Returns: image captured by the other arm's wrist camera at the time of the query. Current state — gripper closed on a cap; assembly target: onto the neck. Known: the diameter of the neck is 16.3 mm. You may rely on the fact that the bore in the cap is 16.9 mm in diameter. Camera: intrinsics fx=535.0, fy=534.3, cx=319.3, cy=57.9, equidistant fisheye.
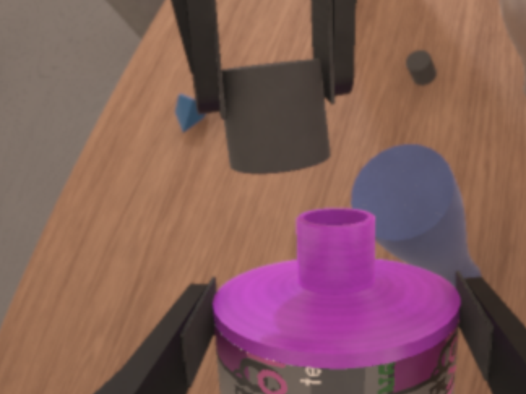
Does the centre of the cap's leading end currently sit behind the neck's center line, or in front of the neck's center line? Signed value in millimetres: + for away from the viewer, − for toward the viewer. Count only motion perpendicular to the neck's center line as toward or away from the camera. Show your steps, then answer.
Leading end at (280, 161), neck at (335, 216)
Gap along the axis ≈ 12.6 mm
Pushed straight on, it lands at (281, 223)
Its miss has a component of 5.6 px toward the viewer
Scale that way ≈ 1.23 px/mm
Offset = 5.6 / 1.23 = 4.6 mm
=> -4.6

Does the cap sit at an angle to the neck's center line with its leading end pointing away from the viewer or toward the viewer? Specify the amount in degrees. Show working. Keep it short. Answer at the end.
If it were straight, the cap would be seen about 82° from end-on
It's seen about 78° from end-on
Its rear end leans 82 - 78 = 4° toward the viewer, so its leading end points away from the viewer
=> 4° away
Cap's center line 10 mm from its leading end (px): (274, 111)
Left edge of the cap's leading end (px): (230, 166)
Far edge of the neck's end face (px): (333, 207)
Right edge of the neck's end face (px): (374, 215)
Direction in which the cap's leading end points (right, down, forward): [0.11, 0.99, 0.03]
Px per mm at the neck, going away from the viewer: 1.2
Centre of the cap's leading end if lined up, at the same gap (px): (335, 157)
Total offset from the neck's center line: 11.9 mm
